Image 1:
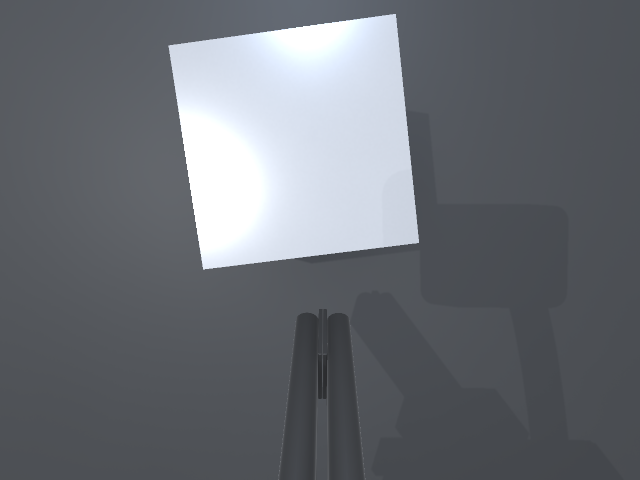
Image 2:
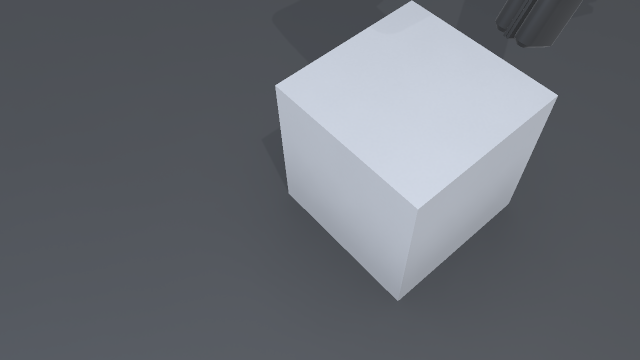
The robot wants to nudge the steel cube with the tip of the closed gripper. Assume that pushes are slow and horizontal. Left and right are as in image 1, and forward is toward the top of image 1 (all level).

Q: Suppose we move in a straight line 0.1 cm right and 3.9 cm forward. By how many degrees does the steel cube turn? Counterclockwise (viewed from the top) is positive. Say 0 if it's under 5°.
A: 6
